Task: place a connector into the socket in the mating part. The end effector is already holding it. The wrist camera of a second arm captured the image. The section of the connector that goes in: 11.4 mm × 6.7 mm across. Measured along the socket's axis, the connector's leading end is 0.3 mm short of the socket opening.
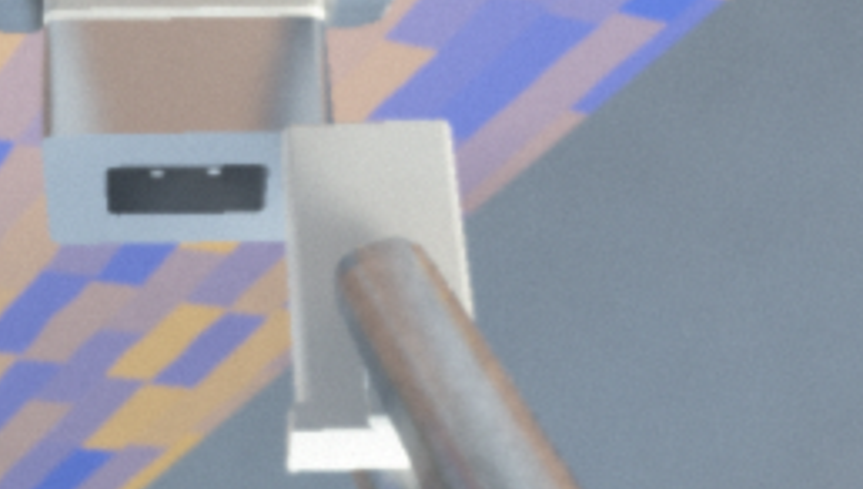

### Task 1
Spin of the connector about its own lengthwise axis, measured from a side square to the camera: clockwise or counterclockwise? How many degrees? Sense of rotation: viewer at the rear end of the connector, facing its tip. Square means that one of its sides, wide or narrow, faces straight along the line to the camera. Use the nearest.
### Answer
clockwise, 7 degrees
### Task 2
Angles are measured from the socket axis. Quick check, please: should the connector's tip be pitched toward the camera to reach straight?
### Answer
No
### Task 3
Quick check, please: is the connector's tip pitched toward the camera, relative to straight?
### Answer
Yes
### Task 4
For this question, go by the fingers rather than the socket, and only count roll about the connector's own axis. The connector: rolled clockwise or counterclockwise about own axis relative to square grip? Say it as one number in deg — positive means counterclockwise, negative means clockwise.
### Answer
+2
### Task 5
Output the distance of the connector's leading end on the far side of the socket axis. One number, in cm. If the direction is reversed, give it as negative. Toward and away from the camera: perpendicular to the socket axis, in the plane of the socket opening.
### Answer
-0.56
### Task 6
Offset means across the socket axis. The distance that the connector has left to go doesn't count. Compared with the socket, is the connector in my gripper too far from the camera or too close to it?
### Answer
It's too close to the camera.
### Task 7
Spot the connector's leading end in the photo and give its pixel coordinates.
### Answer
(362, 143)
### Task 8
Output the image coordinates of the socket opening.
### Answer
(186, 190)
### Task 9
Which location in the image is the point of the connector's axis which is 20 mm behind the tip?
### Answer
(388, 416)
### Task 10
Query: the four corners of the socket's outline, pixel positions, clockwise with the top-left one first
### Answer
(105, 166), (270, 164), (264, 212), (106, 215)
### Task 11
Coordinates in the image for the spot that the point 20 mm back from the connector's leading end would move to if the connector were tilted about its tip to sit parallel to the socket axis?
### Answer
(389, 410)
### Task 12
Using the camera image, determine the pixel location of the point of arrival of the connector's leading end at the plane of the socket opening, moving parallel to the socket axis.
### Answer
(362, 139)
